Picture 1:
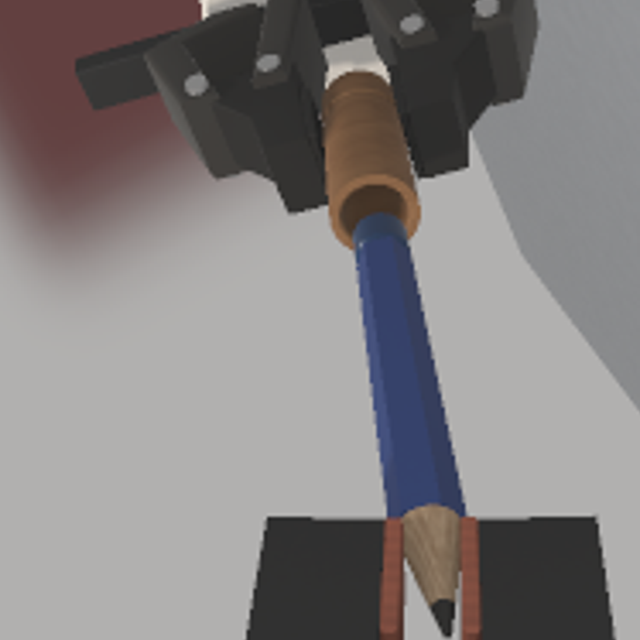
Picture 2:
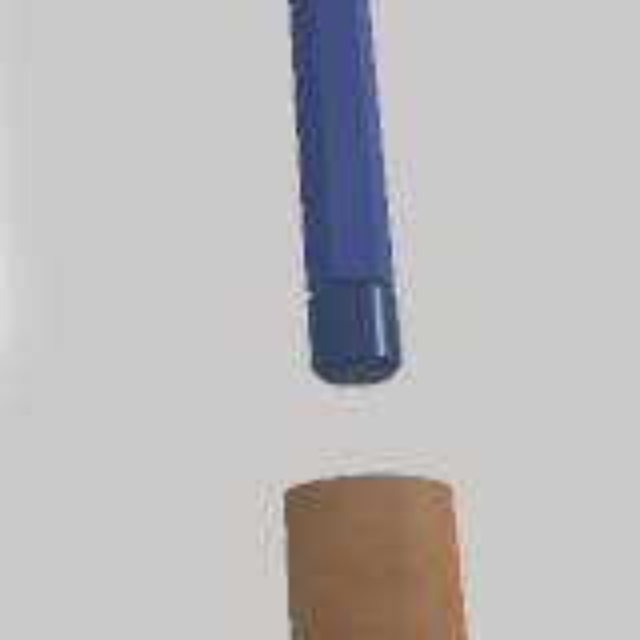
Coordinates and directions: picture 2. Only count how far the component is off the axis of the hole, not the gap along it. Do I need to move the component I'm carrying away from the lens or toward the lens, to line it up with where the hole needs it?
I need to move it away from the lens.
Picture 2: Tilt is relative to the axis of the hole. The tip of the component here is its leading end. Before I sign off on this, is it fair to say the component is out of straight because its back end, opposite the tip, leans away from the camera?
No
